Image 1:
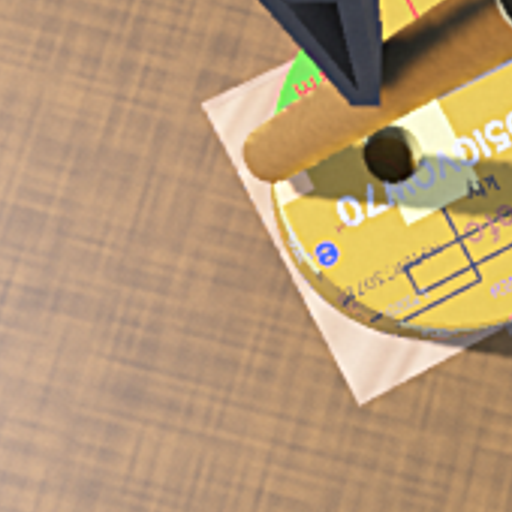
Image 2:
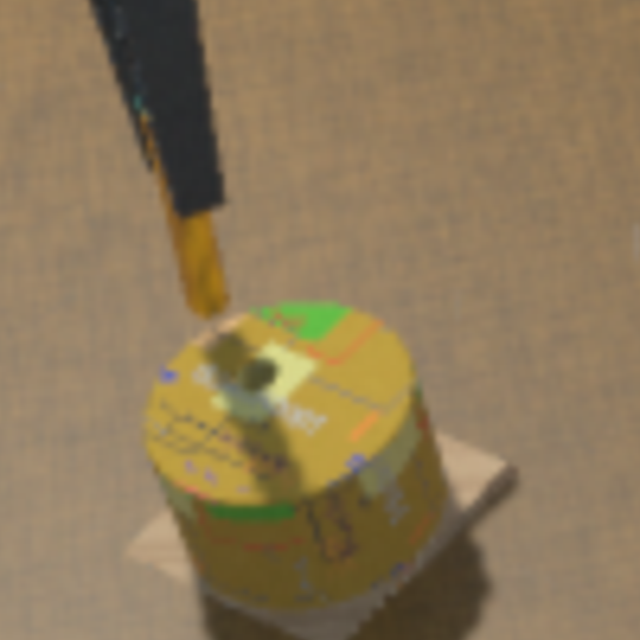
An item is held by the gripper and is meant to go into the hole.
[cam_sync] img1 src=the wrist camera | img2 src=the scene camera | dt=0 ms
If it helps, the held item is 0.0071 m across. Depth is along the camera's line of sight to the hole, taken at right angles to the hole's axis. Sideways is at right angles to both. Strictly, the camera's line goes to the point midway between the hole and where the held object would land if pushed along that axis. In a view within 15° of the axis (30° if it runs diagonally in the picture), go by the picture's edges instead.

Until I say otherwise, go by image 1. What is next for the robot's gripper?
Tilt the item's rear end 17.2° to the left, pivoting on its tip. Shift the item 14.9 mm to the right and 1.5 mm toward the top of the picture. Then slide it straight in.

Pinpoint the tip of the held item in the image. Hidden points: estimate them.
[271, 153]

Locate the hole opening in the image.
[393, 153]

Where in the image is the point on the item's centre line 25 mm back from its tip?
[345, 108]

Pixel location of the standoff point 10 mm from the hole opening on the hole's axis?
[400, 138]

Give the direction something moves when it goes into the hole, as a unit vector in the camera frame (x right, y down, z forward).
[-0.13, 0.16, 0.98]

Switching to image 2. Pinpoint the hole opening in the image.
[256, 374]

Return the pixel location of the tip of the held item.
[208, 300]

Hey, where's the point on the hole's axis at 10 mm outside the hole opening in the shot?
[242, 334]

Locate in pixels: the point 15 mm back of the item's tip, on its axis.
[198, 258]

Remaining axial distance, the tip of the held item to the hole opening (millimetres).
6.0 mm

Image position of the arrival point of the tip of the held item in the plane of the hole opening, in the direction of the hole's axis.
[216, 323]

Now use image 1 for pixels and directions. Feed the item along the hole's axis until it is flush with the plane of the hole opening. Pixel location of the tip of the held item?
[271, 162]
